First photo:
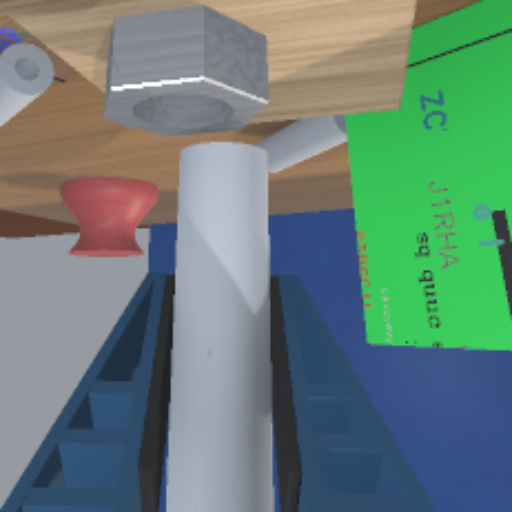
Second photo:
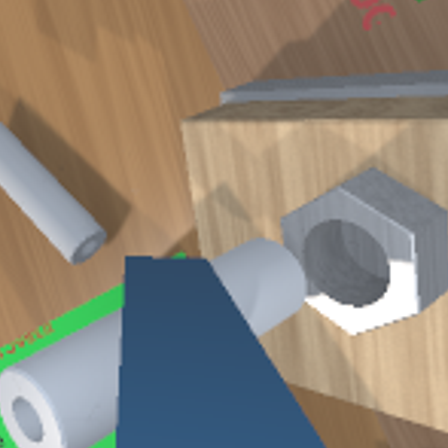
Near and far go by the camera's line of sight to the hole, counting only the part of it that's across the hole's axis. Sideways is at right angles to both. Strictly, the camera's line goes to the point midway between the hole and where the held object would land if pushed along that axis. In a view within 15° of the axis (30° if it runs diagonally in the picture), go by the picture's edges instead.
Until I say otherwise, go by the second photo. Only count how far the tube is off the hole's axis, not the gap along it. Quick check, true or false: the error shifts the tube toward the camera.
False
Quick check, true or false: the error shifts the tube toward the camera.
False
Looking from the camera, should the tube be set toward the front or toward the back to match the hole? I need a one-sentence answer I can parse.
It should be set toward the front.
